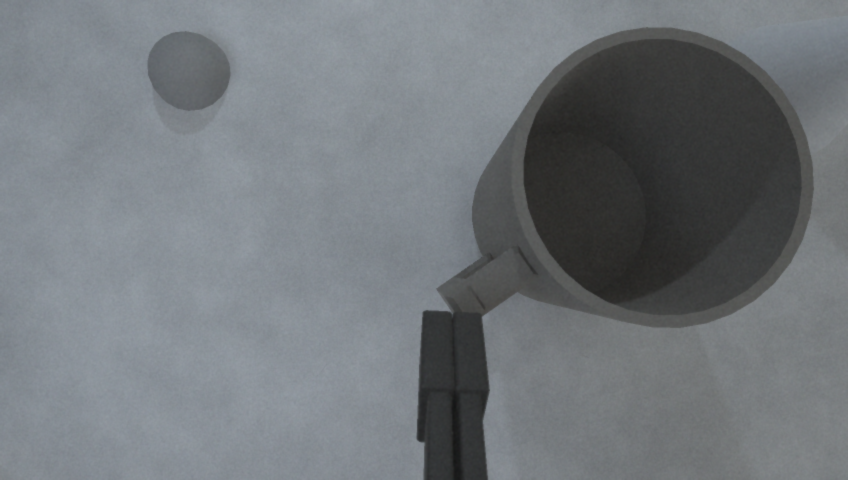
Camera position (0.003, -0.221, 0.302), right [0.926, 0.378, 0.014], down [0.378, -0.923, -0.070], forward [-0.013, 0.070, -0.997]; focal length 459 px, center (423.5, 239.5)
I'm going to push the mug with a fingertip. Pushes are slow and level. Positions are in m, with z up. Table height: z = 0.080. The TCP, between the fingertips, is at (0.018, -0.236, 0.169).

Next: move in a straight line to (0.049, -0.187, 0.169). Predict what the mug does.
It slides along with almost no turn.

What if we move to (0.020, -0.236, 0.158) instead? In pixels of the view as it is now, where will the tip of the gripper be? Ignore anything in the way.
(451, 337)

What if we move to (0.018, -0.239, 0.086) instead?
(434, 320)

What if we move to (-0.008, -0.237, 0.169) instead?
(362, 310)

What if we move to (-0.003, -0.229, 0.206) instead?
(375, 298)

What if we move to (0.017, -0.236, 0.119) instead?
(437, 320)

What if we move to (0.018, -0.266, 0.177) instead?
(408, 452)

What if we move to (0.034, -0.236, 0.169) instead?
(498, 360)
